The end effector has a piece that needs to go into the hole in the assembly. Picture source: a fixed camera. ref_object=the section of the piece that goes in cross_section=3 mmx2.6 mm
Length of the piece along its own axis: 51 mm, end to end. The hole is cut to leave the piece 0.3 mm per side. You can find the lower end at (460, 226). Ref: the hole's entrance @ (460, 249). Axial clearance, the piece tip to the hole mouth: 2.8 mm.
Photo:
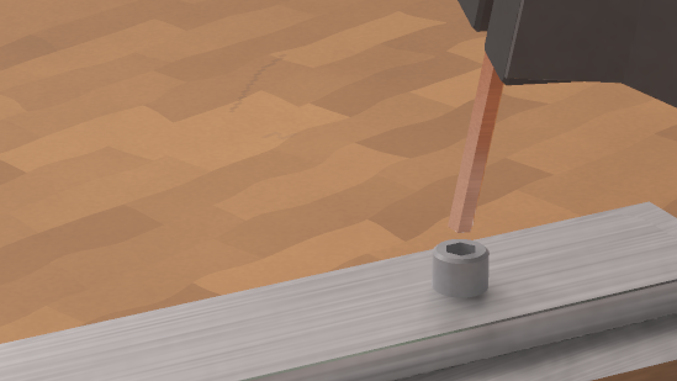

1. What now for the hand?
Tilt the piece's rear end 8.6 degrees left and 14.0 degrees away from the camera, pivoting on its lower end. Twist it 11.8 degrees counterclockwise, as seen from its rear end. Then slide it straight in.
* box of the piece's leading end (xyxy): [447, 219, 472, 234]
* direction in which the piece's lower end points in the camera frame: [-0.07, 0.79, 0.61]
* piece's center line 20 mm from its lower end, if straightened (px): (463, 62)
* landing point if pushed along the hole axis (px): (459, 248)
